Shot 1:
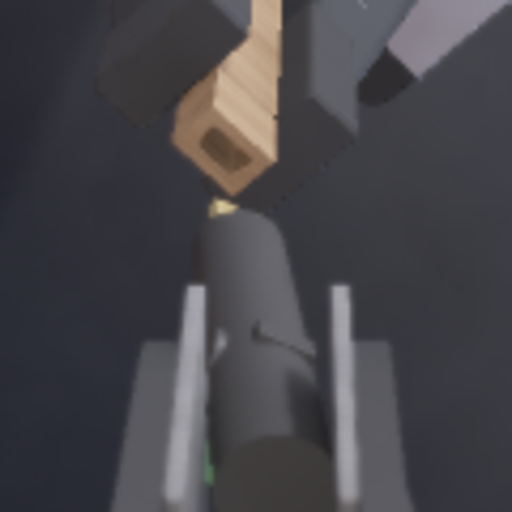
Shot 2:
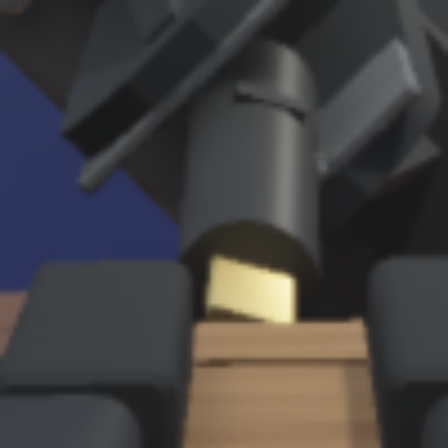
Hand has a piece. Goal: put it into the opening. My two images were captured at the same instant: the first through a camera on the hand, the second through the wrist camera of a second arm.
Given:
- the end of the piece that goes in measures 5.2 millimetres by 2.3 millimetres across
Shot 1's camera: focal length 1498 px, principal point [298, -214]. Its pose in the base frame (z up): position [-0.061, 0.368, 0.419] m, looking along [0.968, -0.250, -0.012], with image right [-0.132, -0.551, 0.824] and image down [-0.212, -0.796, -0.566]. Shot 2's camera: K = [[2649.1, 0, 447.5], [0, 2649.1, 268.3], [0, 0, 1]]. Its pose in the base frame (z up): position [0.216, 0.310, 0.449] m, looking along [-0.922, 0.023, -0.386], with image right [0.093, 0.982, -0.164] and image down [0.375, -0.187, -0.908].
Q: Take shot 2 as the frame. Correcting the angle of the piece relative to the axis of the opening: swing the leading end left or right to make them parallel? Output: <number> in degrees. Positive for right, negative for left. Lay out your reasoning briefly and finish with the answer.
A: Leading end at [246, 332]
30 mm back along its center line: [252, 153]
If it were straight, that would be at [251, 229]
The difference has a component of 2.4 px right
At about 14.48 px/mm, that's 2.4 / 14.48 = 0.2 mm
Its tail end leans asin(0.2 / 30) = 0° that way
Answer: 0
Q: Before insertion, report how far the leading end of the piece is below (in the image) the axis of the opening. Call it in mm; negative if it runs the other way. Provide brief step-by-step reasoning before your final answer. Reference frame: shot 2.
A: Leading end at [246, 332], opening at [281, 375]
Gap along the axis ≈ 9.7 mm
Pushed straight in, it lands at [244, 374]
Its miss has a component of 1.9 px toward the top of the picture
Scale that way ≈ 17.61 px/mm
Offset = 1.9 / 17.61 = 0.1 mm
Answer: -0.1
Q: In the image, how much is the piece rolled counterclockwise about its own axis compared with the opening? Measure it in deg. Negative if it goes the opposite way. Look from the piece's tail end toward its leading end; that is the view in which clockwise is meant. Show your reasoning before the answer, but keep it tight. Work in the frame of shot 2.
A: Across its leading end, its midline runs from [204, 320] to [288, 343]
Matched to the opening, that would run from [202, 332] to [290, 331]
So it's rolled about 18° counterclockwise
Answer: 18
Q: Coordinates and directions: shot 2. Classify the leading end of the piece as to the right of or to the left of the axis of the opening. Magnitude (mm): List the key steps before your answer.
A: Leading end at [246, 332], opening at [281, 375]
Gap along the axis ≈ 9.7 mm
Pushed straight in, it lands at [244, 374]
Its miss has a component of 36.8 px left
Scale that way ≈ 18.24 px/mm
Offset = 36.8 / 18.24 = 2.0 mm
Answer: Left, 2.0 mm
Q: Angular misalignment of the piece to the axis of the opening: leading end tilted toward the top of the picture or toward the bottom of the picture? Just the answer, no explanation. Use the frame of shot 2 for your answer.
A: Down
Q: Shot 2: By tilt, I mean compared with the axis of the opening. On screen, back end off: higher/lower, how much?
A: Higher, 10°
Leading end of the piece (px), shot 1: [232, 217]
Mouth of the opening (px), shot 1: [223, 151]
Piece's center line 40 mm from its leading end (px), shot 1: [273, 471]
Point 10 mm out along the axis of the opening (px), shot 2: [281, 332]
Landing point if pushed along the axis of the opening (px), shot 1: [237, 163]
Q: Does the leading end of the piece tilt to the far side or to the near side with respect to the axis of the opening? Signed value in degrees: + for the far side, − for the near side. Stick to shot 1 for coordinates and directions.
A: 8
